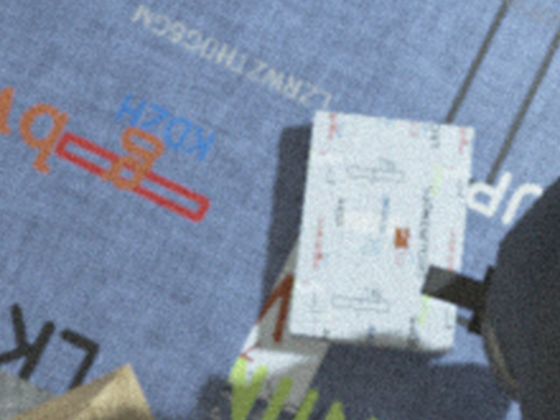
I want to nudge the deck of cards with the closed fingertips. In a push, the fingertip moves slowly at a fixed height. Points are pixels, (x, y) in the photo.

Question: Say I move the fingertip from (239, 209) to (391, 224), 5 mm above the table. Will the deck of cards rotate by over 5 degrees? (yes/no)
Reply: yes
